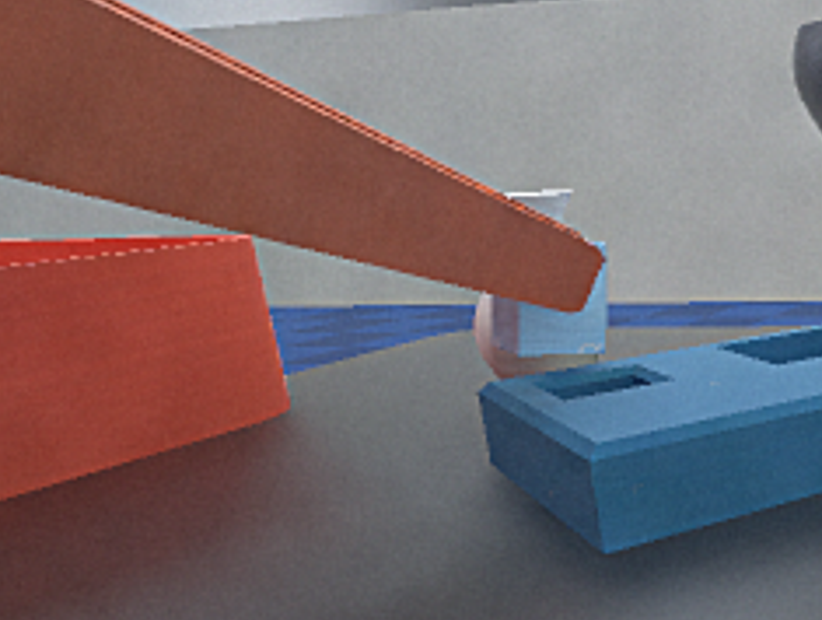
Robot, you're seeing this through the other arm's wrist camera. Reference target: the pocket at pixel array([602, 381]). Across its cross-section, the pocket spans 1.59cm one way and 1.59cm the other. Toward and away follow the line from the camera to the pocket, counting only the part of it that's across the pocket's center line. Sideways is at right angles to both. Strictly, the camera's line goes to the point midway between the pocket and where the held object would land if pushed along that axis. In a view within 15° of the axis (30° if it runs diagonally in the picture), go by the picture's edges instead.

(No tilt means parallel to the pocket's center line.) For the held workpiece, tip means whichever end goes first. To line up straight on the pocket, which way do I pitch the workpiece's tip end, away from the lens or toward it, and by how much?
Away from the lens, 4°
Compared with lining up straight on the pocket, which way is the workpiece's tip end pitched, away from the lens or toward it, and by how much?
Toward the lens, 4°
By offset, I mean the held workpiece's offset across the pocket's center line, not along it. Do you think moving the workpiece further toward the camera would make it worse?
No
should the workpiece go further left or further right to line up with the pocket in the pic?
further right
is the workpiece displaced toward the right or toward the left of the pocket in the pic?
toward the left
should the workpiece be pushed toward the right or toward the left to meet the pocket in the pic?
toward the right
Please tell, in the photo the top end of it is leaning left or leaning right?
right
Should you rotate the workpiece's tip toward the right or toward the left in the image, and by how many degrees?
Toward the right, 8°
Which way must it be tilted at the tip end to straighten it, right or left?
right
